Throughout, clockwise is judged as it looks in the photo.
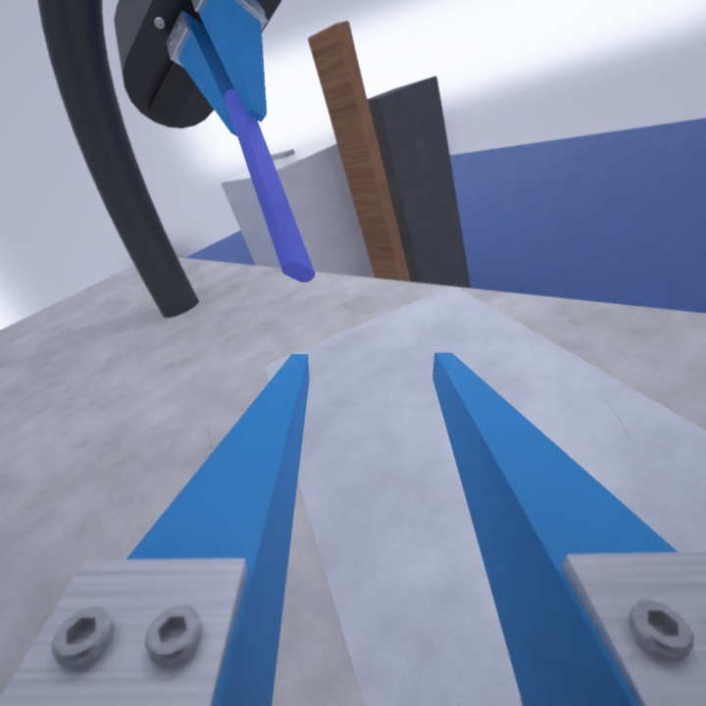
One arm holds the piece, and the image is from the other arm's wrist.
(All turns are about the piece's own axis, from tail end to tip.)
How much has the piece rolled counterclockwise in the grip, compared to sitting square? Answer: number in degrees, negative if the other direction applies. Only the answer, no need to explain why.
-8
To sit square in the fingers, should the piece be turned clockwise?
No
